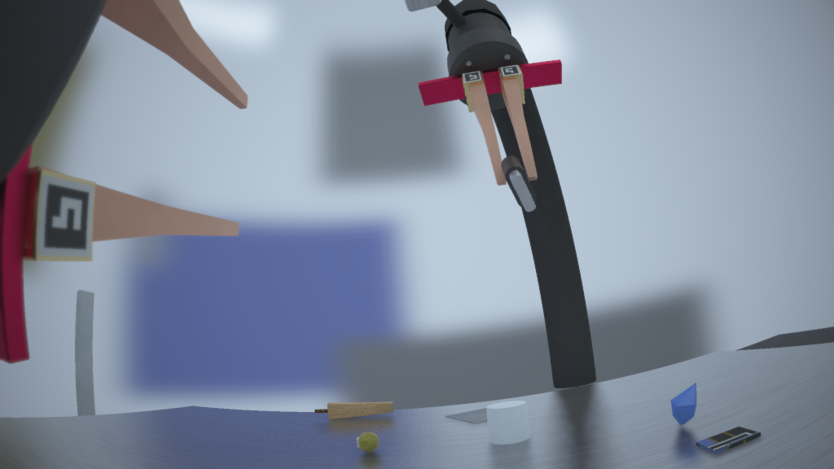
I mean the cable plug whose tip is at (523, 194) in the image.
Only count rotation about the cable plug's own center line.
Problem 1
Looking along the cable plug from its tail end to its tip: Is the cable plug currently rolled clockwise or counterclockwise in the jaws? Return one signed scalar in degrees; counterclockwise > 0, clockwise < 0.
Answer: -17.7
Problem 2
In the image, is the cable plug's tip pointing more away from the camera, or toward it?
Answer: Toward
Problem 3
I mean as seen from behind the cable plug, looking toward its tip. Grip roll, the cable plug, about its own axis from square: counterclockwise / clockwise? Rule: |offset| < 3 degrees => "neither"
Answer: Clockwise
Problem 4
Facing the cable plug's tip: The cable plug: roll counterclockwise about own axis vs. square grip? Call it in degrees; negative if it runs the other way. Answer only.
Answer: 17.7
